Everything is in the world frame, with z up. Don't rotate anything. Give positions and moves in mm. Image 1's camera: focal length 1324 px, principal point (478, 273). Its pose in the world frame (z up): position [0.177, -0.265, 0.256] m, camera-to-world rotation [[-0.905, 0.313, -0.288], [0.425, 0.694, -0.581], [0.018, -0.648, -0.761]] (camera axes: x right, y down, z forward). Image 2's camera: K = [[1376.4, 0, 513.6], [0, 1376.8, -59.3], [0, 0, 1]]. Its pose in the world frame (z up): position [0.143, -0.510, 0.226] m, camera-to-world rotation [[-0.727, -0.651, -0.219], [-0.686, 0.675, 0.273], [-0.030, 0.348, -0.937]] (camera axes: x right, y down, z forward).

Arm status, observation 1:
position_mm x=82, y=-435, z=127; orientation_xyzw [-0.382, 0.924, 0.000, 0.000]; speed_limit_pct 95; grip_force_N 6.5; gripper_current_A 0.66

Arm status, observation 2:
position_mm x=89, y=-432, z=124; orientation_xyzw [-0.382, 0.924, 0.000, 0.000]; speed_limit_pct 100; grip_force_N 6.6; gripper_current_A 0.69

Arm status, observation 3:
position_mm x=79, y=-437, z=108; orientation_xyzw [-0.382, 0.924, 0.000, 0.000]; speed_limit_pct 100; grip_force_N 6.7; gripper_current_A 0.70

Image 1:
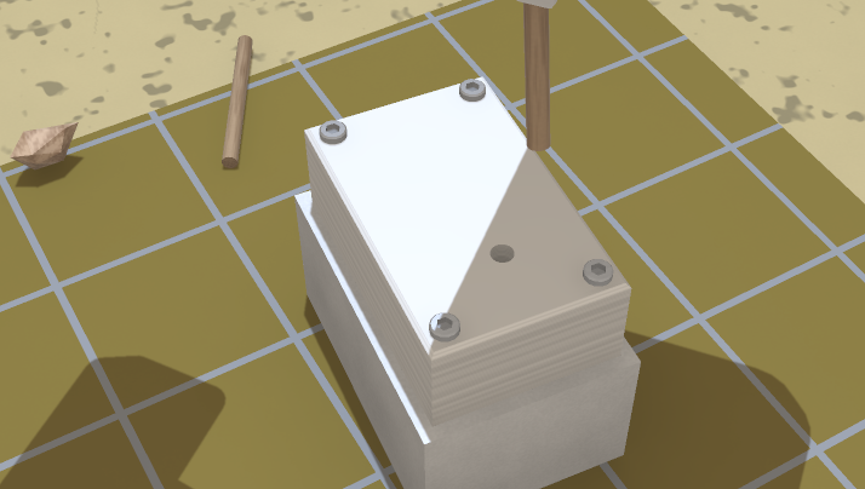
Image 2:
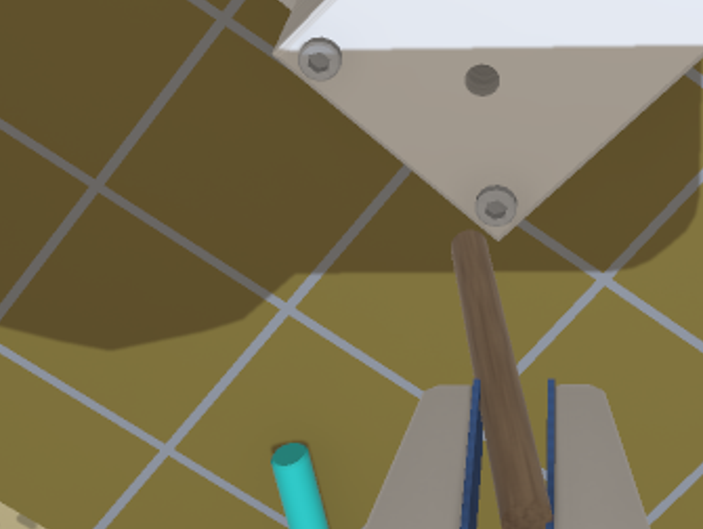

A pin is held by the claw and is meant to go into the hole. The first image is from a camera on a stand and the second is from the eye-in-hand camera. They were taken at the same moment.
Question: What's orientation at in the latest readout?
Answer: [-0.382, 0.924, 0.000, 0.000]
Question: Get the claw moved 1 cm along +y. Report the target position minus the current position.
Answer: x=0, y=10, z=0
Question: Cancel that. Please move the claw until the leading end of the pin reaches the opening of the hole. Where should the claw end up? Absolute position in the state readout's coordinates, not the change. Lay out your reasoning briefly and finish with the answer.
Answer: Now at x=79, y=-437, z=108
Move by x=4, y=-5, z=-36
x: 79 + 4 = 83
y: -437 - 5 = -442
z: 108 - 36 = 72
Answer: x=83, y=-442, z=72
